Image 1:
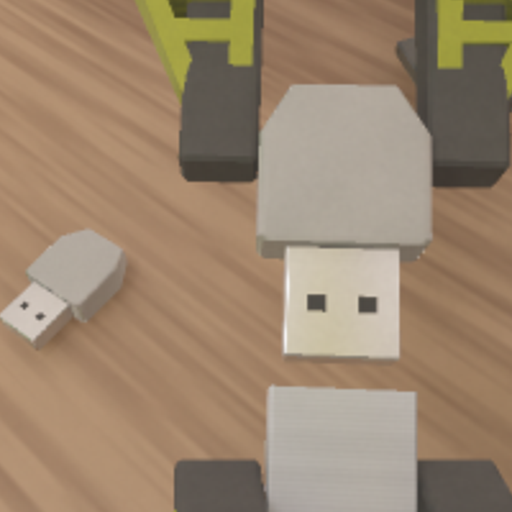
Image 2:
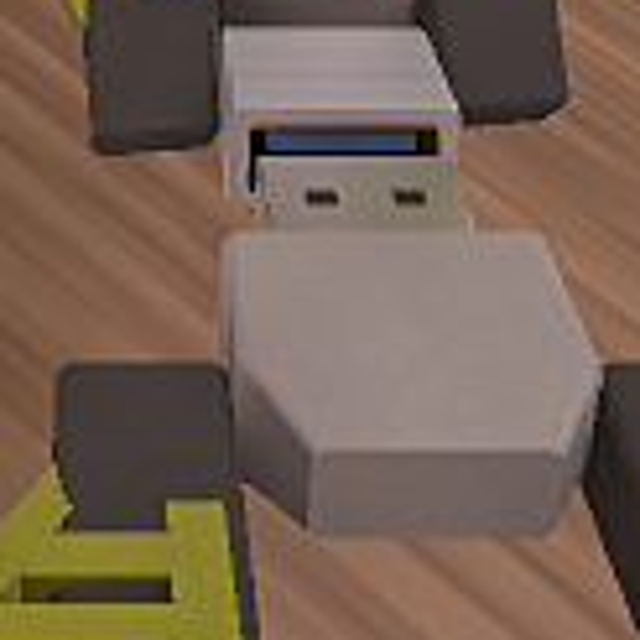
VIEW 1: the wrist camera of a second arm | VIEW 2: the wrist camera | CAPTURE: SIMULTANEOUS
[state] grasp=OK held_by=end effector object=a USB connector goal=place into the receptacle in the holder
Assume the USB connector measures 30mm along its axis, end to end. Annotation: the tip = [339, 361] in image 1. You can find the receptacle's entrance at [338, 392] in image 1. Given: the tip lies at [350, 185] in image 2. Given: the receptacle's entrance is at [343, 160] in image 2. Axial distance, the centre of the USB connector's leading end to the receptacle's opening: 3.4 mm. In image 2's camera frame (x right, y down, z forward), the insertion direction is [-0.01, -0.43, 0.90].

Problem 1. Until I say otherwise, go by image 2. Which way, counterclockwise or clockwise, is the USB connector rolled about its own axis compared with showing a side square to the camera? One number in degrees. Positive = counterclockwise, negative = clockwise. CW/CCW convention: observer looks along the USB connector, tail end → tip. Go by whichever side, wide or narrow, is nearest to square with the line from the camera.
-17

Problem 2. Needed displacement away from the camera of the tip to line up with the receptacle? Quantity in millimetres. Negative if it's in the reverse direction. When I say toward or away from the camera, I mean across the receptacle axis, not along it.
0.0

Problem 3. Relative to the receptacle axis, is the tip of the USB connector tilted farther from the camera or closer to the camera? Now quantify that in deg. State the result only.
0 degrees

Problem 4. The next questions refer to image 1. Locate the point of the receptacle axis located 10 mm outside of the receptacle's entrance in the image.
[339, 300]

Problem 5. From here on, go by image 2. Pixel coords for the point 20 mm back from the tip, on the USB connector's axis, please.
[400, 367]

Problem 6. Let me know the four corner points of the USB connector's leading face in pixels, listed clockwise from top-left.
[257, 153], [448, 154], [441, 216], [254, 215]

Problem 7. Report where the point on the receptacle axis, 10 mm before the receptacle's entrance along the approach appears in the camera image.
[364, 238]

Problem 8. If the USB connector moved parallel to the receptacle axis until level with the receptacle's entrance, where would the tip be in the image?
[343, 160]

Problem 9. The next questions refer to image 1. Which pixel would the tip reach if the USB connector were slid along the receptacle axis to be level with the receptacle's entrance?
[338, 392]
